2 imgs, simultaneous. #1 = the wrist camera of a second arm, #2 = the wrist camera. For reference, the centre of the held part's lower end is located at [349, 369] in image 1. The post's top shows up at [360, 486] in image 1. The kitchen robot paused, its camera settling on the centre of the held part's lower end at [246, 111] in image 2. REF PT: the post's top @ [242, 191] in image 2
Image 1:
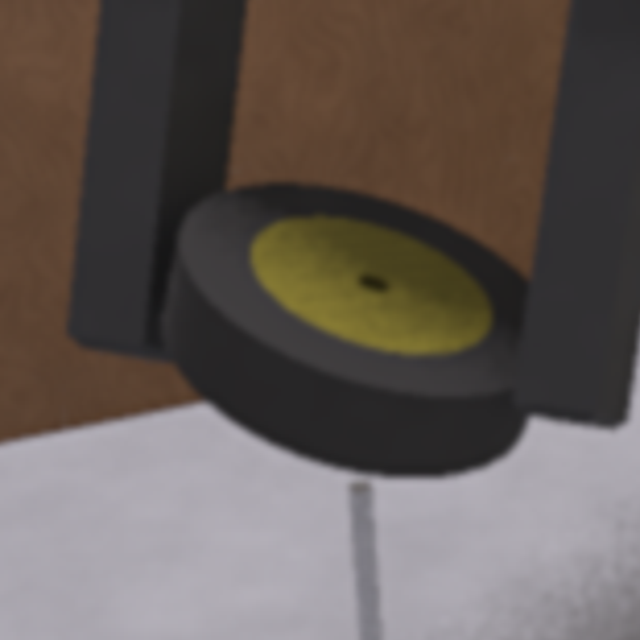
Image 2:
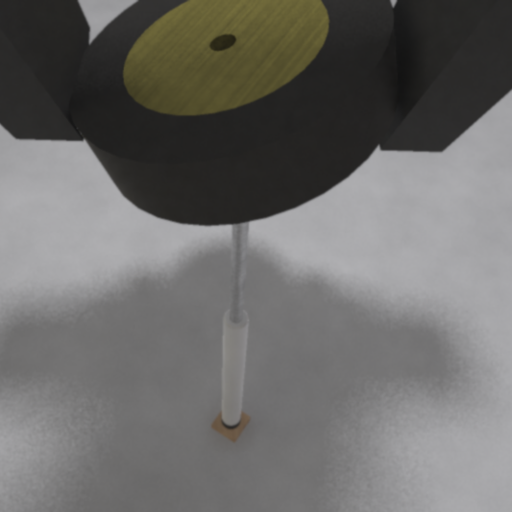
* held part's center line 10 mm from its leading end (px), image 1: [365, 312]
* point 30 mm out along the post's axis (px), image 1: [348, 307]
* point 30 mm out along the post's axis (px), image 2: [248, 69]
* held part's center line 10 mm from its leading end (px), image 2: [231, 66]
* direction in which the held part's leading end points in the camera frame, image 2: [0.24, 0.57, 0.78]
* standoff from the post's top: 20 mm
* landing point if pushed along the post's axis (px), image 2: [242, 188]
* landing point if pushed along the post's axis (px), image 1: [357, 488]

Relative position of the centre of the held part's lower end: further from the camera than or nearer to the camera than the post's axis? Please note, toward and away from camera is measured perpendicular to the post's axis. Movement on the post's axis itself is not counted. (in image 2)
further

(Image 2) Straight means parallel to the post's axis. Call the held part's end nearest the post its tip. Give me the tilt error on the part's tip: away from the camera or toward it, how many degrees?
Away from the camera, 2°

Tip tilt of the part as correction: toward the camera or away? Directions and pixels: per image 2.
As correction, the tip should be tilted 2° toward the camera.

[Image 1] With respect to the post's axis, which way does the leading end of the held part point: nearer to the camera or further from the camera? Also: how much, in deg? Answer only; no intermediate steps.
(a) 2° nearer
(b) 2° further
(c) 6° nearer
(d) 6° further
d

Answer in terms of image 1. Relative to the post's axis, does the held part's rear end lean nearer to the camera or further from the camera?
nearer
